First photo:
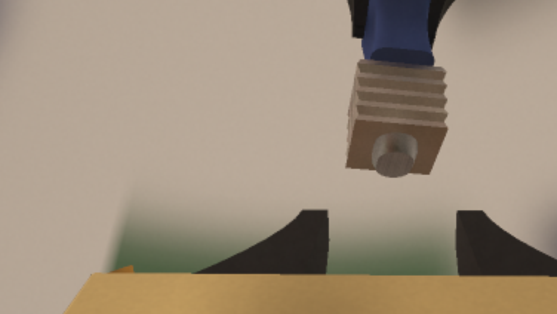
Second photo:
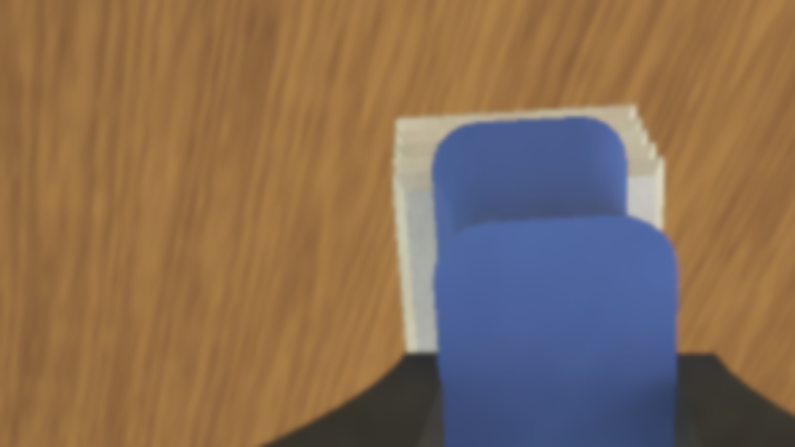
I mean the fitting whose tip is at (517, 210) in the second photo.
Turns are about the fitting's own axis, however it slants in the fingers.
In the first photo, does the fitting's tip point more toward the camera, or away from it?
Toward
